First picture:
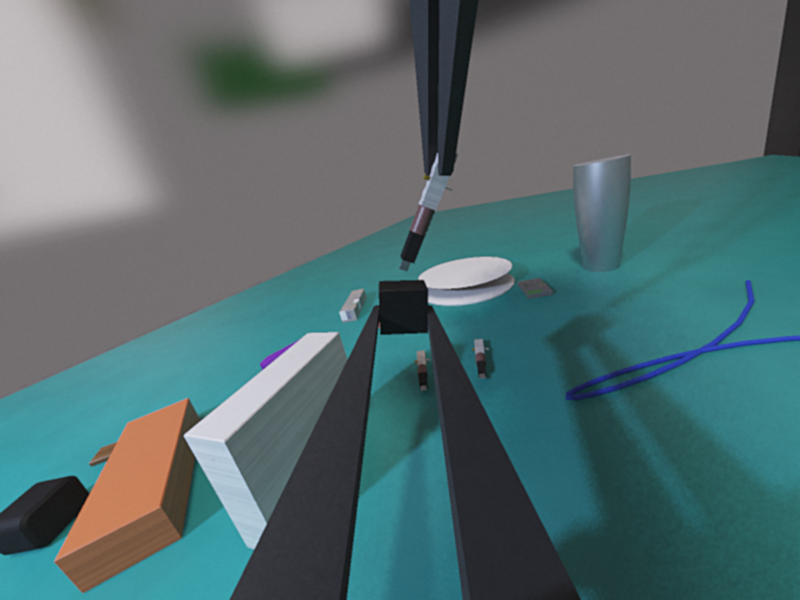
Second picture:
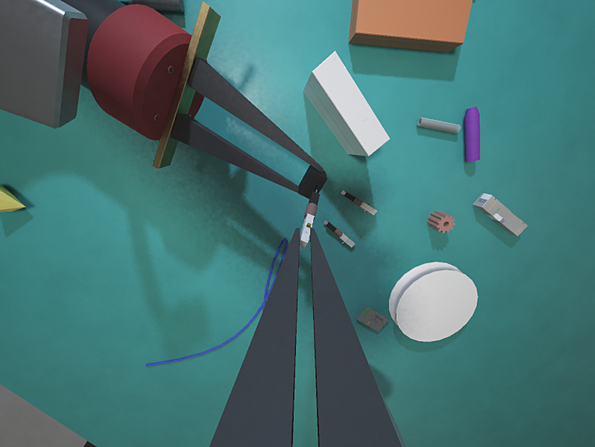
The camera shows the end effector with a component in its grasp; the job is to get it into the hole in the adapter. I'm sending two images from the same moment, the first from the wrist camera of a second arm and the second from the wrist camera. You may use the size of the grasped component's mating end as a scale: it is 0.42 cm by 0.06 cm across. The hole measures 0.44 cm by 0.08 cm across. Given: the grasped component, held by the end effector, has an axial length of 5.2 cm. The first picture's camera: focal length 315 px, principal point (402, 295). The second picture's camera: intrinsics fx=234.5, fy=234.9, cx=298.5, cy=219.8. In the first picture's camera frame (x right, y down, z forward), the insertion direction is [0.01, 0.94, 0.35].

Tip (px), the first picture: (403, 270)
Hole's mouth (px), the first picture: (401, 283)
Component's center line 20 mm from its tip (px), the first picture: (419, 228)
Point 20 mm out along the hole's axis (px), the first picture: (400, 239)
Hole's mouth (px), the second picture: (315, 187)
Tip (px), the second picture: (316, 191)
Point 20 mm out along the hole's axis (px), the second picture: (316, 196)
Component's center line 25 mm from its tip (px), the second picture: (310, 213)
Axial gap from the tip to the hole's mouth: 5.9 mm
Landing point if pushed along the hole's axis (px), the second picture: (315, 188)
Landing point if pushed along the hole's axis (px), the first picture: (403, 282)

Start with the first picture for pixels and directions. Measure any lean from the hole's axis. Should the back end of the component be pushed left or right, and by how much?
Left, 21°

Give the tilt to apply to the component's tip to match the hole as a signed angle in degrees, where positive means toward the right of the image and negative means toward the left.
+21°

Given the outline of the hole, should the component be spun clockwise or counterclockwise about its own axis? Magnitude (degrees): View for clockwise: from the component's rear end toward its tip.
Can't tell exactly from this view: probably between 19° clockwise and 26° counterclockwise. I'd look again from closer, or from another side.
